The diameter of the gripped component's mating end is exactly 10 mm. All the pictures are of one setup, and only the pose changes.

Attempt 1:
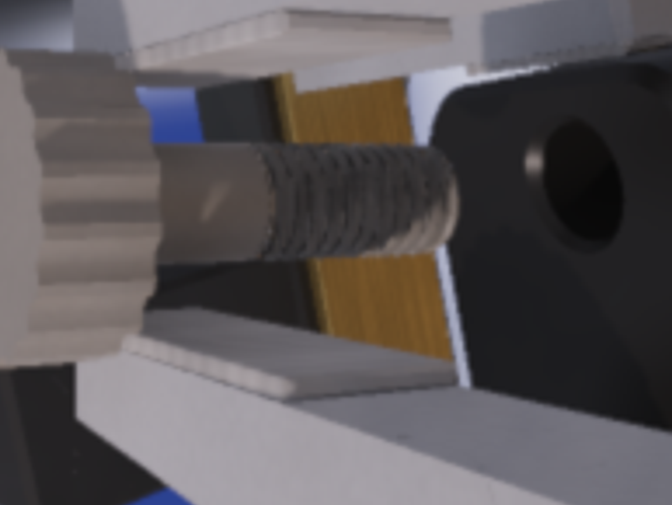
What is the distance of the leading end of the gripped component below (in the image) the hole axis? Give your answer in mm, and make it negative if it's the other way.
-1.7
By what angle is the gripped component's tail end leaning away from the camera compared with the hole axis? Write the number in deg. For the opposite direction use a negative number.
-9
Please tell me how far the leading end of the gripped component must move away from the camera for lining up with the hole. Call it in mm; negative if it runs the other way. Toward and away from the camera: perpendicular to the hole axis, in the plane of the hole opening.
-3.8
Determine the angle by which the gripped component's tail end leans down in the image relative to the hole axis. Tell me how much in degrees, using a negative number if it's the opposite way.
-10
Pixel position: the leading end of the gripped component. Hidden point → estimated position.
[424, 198]
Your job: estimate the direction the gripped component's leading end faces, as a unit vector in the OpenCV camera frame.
[0.93, 0.00, 0.38]

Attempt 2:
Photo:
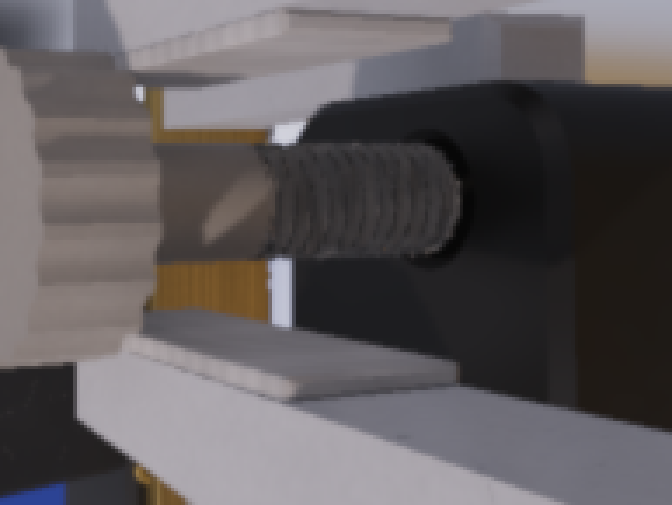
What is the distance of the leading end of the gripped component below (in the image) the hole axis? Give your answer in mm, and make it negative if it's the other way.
0.0
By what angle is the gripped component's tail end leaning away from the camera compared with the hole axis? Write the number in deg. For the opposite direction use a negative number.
0
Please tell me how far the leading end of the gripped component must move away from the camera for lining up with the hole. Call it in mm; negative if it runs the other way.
0.0
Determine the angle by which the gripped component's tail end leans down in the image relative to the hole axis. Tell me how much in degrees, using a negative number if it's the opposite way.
0
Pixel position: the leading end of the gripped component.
[424, 198]
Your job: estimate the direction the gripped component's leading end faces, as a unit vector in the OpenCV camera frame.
[0.93, 0.00, 0.38]

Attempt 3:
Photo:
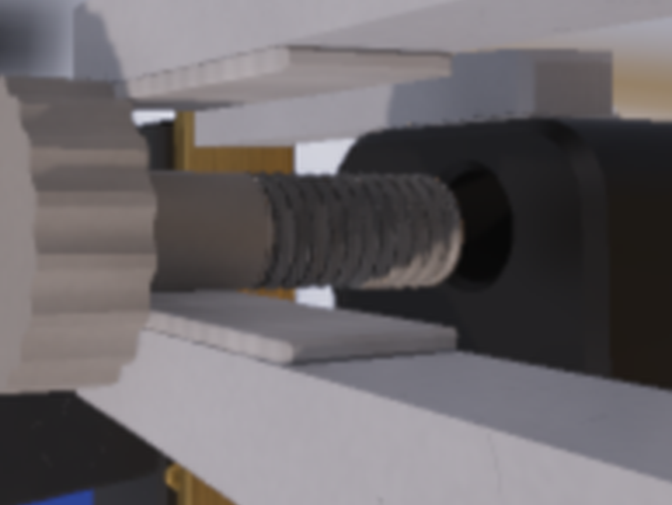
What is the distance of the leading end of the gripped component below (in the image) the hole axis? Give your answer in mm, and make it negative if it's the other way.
+0.3
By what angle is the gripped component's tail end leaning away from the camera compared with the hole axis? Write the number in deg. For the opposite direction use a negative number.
+1
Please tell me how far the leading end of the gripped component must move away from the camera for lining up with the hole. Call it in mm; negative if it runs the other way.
+4.4
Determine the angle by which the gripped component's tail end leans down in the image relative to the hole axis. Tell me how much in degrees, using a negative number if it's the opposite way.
-1
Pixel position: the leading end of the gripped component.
[427, 230]
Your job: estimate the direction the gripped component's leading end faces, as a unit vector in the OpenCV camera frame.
[0.93, 0.01, 0.36]

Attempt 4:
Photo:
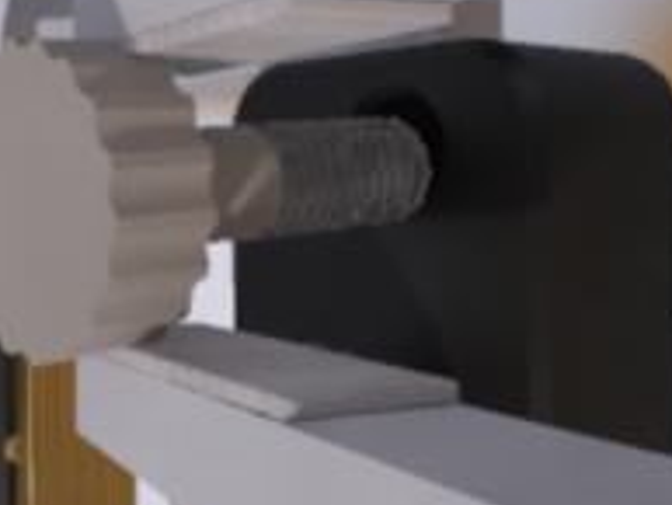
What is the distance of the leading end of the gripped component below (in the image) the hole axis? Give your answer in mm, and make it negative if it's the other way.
+1.7
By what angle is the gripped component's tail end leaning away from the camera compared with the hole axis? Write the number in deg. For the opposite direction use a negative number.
0
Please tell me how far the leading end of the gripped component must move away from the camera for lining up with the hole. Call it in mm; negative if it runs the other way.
+0.1
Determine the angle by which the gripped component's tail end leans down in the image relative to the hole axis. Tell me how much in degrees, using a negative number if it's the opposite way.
+3
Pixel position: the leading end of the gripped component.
[389, 169]
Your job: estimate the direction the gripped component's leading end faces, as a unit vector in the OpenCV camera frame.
[0.82, -0.06, 0.56]

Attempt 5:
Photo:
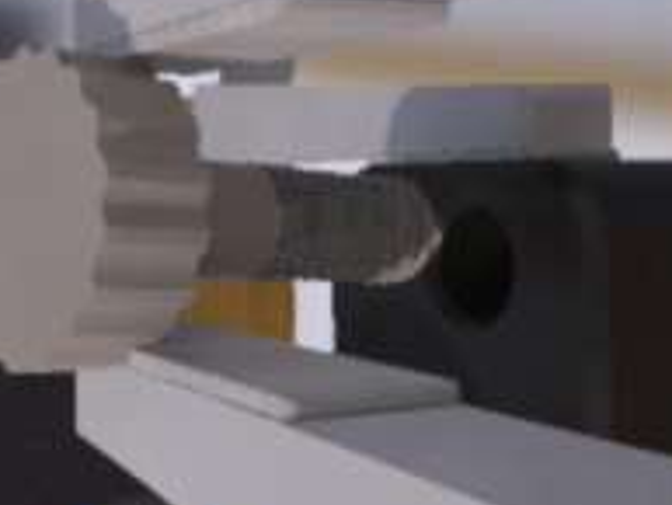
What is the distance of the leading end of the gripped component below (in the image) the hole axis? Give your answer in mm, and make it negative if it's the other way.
-3.5
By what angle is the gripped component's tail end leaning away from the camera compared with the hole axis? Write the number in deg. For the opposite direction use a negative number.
-11
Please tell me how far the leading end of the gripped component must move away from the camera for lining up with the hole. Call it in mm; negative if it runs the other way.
-0.6
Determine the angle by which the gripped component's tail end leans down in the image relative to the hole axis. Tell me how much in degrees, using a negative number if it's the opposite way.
-3
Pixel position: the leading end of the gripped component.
[394, 230]
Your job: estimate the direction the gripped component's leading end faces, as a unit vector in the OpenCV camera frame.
[0.84, 0.07, 0.54]

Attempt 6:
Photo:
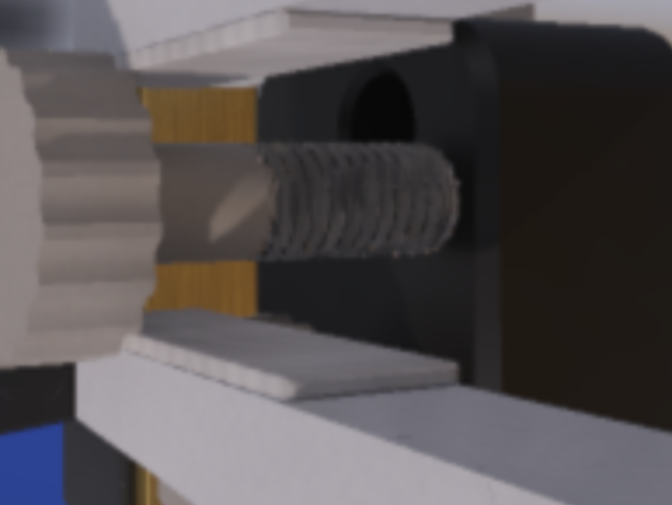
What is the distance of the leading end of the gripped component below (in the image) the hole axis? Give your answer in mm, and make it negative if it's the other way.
+6.4
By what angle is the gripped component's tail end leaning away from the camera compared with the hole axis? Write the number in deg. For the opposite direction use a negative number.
-1
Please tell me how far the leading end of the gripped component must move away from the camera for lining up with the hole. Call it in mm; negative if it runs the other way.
+7.8
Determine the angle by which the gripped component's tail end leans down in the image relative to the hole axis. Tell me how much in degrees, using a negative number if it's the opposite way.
0
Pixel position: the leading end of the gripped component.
[424, 198]
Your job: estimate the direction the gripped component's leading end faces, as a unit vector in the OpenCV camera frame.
[0.93, 0.00, 0.38]

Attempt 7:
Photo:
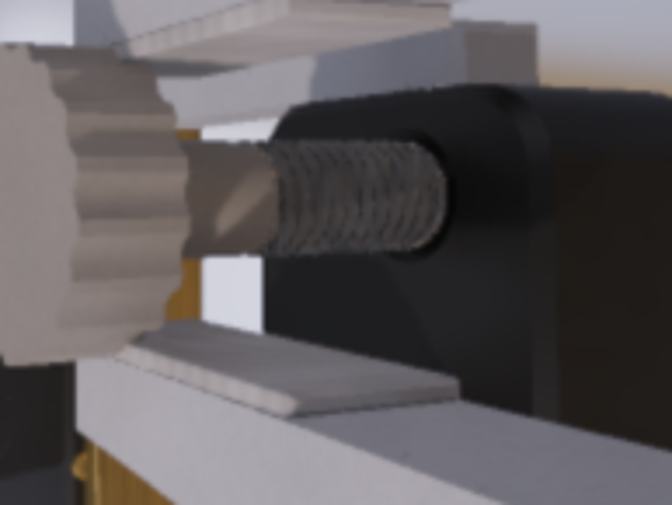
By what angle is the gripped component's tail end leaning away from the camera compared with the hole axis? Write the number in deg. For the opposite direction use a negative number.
0
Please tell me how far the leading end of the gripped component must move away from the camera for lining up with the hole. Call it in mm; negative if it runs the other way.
+1.9
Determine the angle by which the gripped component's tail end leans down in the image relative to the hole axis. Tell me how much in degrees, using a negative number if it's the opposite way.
0
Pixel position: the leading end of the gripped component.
[408, 195]
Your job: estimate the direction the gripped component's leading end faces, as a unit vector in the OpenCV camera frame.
[0.88, 0.00, 0.47]

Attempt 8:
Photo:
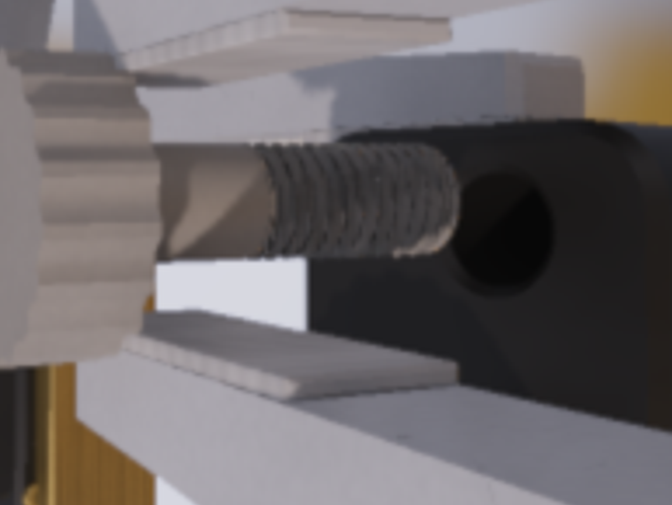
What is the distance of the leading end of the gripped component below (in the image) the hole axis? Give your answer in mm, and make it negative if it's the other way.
-2.9
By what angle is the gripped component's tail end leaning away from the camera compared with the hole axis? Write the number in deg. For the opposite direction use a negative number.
+15
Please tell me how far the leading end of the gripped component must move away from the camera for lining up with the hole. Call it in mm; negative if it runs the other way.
-1.6
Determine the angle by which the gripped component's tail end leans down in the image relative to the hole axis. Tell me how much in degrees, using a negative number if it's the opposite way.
0
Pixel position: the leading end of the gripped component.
[424, 198]
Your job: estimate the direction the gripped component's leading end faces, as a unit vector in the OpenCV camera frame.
[0.93, 0.00, 0.38]
